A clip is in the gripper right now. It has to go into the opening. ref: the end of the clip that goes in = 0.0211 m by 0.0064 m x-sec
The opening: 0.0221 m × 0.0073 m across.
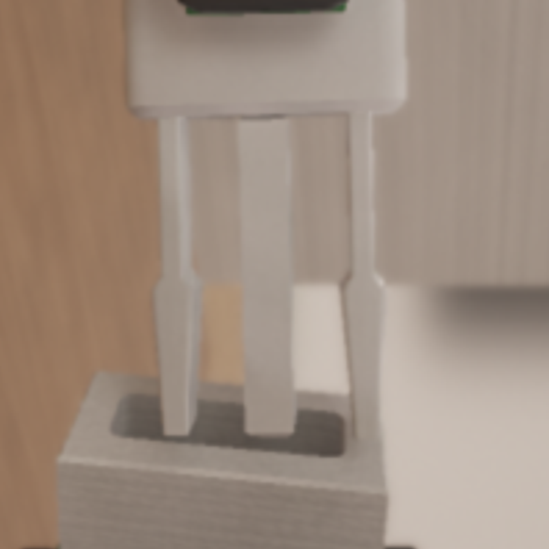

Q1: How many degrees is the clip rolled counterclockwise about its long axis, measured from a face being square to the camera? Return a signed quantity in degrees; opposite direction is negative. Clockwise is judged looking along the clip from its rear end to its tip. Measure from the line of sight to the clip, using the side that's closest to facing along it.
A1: -4
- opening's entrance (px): (228, 424)
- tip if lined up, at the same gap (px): (228, 406)
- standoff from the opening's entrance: 2 mm
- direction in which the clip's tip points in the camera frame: [0.02, 1.00, -0.01]
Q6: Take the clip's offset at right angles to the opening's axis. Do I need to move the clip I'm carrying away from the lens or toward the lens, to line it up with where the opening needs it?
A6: I need to move it away from the lens.
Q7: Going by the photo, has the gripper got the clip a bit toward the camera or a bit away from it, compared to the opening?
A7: A bit toward the camera, 3 mm.
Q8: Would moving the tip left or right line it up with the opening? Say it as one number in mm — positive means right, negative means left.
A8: -4
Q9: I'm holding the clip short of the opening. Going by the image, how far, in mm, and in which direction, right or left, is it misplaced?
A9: 4 mm, right
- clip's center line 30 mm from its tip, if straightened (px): (287, 113)
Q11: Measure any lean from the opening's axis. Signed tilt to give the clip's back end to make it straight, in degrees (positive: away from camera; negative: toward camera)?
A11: -20°
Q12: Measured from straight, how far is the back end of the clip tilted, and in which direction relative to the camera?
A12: 20°, away from the camera
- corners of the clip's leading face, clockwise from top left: (174, 416), (376, 420), (379, 440), (163, 435)
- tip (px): (271, 427)
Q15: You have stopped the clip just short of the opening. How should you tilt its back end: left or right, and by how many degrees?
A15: Right, 4°
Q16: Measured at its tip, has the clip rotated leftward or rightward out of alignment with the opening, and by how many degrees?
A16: Rightward, 4°
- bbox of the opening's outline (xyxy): [106, 392, 345, 459]
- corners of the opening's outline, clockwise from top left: (122, 392), (344, 412), (345, 459), (106, 436)
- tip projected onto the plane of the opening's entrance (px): (270, 445)
